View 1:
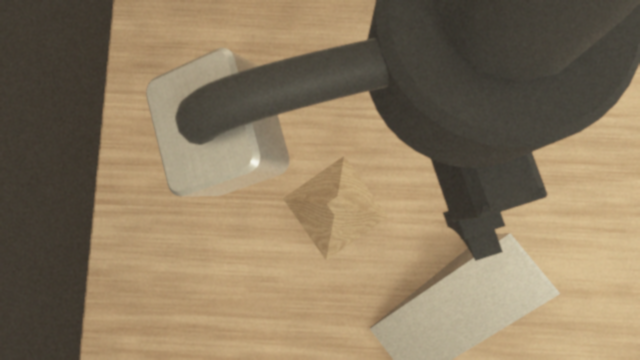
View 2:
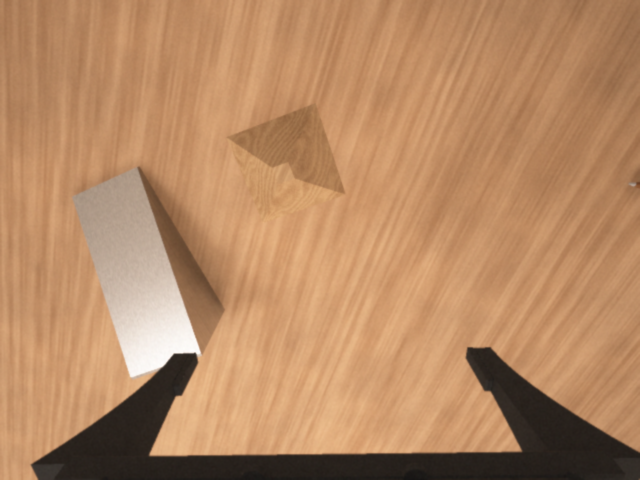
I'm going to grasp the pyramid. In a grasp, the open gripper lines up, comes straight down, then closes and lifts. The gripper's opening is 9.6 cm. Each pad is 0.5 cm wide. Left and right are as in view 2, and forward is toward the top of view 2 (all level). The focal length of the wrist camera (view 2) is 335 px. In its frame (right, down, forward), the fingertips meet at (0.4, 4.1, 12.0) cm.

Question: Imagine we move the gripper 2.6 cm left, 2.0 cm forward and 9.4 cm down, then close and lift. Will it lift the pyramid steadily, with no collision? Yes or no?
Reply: No
